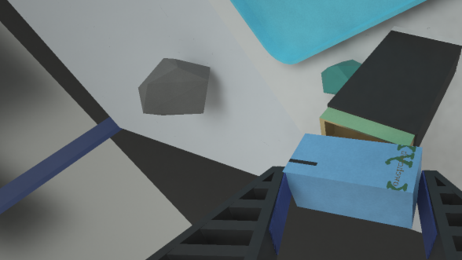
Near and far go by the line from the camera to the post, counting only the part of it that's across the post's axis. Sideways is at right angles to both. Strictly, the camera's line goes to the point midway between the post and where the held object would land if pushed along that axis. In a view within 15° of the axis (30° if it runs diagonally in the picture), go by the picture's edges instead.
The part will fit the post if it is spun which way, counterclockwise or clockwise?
clockwise
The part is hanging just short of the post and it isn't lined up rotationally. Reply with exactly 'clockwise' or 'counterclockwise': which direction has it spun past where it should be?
counterclockwise
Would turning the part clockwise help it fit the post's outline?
Yes.
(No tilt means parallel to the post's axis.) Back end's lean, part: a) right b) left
a
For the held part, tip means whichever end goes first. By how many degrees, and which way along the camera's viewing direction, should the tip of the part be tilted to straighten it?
5° toward the camera
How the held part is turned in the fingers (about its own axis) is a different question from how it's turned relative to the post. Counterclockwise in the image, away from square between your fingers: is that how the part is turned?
Yes
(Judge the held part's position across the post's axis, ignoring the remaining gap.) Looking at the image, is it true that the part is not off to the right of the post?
No
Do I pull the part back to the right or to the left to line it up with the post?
left
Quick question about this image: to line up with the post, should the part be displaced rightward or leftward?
It should be displaced leftward.
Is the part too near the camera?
Yes
